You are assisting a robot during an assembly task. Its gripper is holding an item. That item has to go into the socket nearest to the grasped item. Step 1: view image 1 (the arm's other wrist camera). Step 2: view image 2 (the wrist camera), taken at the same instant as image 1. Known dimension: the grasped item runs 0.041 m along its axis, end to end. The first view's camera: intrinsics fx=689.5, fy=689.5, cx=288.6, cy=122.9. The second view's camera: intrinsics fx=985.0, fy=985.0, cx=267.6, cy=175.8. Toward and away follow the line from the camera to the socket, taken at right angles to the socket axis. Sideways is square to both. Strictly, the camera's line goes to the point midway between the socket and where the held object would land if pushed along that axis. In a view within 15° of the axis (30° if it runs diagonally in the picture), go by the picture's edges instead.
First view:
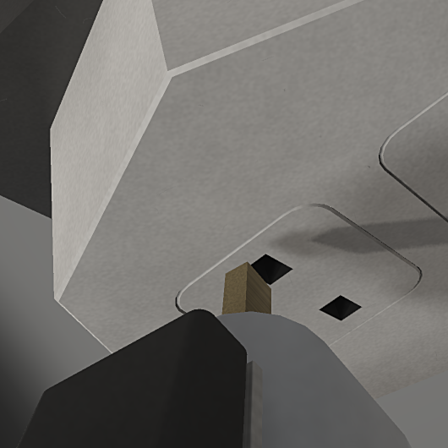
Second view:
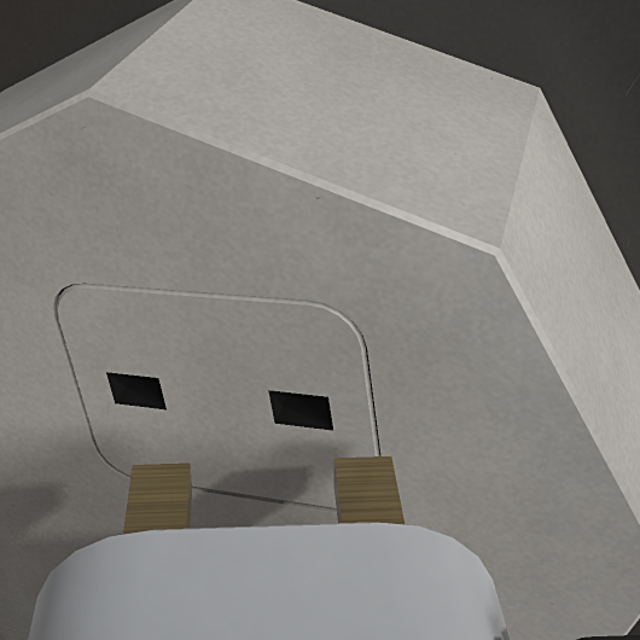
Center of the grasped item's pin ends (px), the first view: (288, 324)
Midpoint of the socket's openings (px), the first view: (306, 290)
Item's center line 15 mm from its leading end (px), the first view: (291, 402)
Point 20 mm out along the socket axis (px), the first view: (342, 396)
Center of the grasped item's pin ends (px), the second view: (262, 471)
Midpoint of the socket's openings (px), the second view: (215, 400)
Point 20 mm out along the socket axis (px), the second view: (146, 525)
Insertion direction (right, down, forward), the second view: [0.33, -0.48, 0.82]
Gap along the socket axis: 1.02 cm
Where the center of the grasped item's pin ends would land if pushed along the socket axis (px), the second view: (290, 409)
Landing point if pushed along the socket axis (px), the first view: (272, 272)
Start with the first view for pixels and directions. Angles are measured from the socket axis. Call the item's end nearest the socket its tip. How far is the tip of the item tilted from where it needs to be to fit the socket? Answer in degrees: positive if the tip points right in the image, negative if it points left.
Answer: +10°
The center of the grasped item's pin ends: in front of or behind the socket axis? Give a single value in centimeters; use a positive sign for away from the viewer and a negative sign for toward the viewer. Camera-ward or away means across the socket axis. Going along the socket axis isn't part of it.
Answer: -0.86
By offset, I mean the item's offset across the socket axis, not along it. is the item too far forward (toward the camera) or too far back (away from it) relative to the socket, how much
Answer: too far forward, 8.6 mm
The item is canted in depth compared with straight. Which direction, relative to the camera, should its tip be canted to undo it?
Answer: Toward the camera
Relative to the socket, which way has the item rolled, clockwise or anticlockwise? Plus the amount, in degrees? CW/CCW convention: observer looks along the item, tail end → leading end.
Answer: 7° clockwise
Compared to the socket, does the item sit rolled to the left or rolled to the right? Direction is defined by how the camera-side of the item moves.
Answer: Right
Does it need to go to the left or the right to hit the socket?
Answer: right
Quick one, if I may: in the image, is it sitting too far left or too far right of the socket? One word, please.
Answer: left
